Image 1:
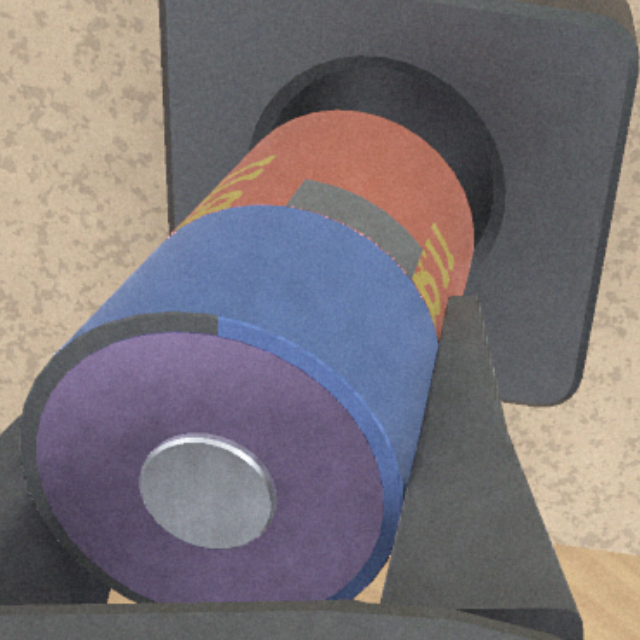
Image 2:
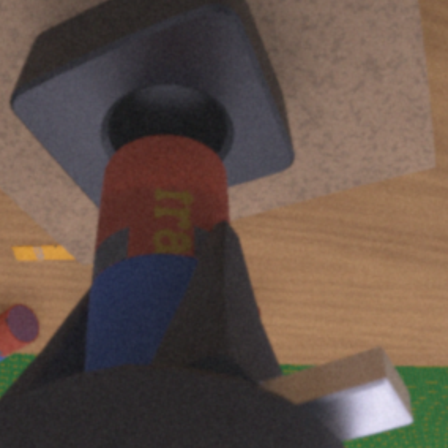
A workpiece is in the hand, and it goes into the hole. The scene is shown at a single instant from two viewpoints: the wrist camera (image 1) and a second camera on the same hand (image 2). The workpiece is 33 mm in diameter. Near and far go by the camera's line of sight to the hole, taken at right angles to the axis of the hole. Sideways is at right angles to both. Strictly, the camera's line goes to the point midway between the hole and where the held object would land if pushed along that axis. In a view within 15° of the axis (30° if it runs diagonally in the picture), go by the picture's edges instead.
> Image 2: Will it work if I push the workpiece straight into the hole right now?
Yes. It's lined up and straight, so guide it straight in.
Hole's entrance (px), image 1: [376, 189]
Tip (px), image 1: [353, 231]
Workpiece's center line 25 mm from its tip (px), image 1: [309, 310]
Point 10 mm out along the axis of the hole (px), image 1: [364, 212]
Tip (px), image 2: [165, 180]
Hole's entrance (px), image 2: [167, 137]
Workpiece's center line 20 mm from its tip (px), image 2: [163, 240]
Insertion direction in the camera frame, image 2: [-0.11, -0.86, 0.49]
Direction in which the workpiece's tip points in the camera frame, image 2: [-0.11, -0.86, 0.49]
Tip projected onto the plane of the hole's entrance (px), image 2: [167, 137]
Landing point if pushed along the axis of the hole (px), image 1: [376, 189]
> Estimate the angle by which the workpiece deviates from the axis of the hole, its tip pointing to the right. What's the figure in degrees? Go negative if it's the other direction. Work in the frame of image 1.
0
